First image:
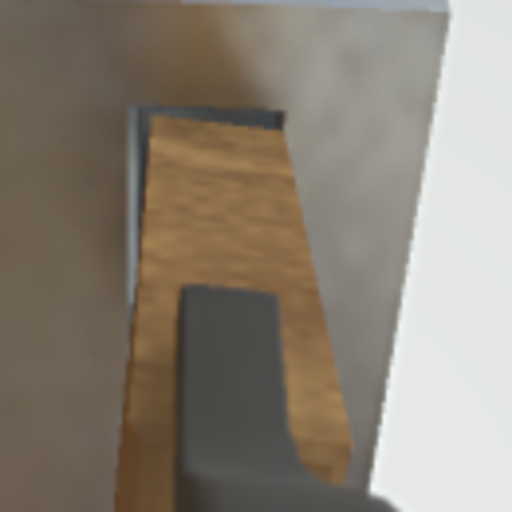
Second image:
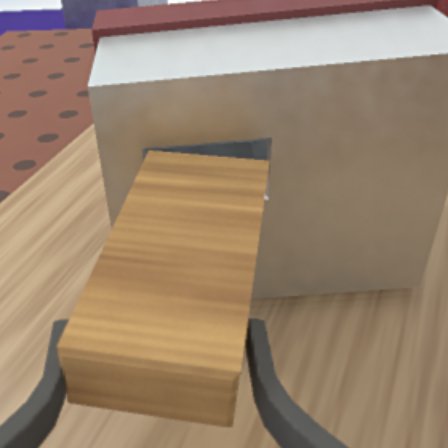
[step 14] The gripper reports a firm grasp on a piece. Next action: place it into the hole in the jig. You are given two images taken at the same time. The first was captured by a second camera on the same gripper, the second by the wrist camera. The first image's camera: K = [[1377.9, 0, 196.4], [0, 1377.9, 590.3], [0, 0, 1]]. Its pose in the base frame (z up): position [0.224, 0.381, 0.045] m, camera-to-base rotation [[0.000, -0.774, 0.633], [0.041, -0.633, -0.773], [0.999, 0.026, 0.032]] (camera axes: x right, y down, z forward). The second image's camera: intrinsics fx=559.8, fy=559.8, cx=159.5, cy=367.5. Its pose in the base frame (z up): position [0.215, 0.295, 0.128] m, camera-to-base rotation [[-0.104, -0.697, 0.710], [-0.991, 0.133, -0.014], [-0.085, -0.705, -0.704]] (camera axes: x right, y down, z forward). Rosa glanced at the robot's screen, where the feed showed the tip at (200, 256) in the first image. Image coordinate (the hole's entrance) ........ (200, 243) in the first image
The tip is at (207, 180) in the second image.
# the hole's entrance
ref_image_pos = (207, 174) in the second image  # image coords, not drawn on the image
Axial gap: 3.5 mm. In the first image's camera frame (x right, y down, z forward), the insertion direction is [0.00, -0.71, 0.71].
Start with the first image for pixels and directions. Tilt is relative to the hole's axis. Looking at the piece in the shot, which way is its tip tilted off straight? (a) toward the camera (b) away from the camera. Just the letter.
b
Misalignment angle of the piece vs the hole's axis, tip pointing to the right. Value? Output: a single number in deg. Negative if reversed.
0
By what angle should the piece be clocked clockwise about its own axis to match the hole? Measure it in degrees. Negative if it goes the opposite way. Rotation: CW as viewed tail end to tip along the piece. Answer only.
-5
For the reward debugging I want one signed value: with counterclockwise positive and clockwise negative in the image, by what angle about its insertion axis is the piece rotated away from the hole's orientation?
-5°
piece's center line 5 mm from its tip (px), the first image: (201, 270)
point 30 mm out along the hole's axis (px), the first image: (202, 382)
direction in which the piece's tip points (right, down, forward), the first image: [-0.01, -0.55, 0.84]
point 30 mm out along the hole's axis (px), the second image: (214, 228)
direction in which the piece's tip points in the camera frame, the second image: [0.20, -0.71, 0.68]
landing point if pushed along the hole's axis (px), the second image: (206, 174)
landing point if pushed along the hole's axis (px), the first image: (200, 242)
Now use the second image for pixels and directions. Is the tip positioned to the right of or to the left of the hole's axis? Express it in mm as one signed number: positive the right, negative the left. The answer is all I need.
-0.2
